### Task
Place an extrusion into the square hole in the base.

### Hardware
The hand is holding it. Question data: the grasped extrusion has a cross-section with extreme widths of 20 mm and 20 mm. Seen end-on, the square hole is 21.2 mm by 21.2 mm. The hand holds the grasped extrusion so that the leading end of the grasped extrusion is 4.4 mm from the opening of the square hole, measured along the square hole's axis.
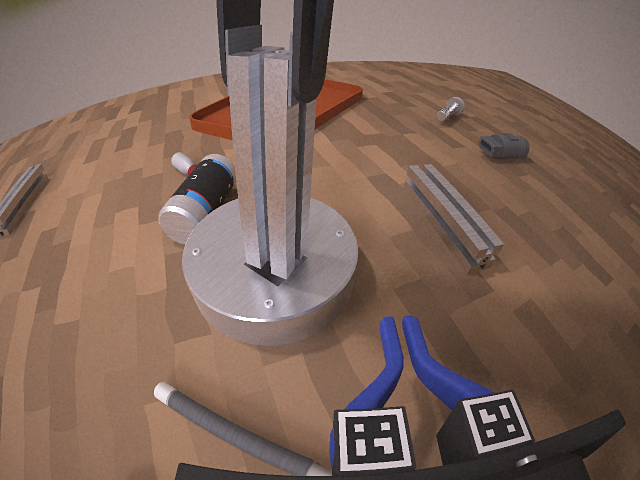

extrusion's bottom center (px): (277, 256)
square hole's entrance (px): (275, 261)
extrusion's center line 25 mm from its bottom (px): (275, 212)
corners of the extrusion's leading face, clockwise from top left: (269, 235), (307, 249), (286, 279), (246, 263)
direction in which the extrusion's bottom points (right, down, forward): [-0.07, 0.73, 0.68]
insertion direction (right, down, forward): [-0.03, 0.72, 0.69]
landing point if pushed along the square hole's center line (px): (278, 262)
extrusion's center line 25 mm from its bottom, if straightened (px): (273, 212)

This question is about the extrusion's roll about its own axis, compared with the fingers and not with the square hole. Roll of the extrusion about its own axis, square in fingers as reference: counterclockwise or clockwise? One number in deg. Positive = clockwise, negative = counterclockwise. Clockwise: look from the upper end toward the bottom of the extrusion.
-2.1

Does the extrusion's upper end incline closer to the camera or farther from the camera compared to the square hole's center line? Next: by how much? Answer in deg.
0.4° farther

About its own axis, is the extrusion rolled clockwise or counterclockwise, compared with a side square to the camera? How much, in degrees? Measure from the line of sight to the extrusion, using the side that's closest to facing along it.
31.3° clockwise

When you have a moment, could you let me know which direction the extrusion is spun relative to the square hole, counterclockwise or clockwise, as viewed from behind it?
Counterclockwise

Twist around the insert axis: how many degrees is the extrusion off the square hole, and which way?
11.3°, counterclockwise

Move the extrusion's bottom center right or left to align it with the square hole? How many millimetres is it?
1.1 mm left

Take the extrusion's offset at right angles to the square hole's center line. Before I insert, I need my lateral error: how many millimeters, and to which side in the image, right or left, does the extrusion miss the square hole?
1.1 mm, right
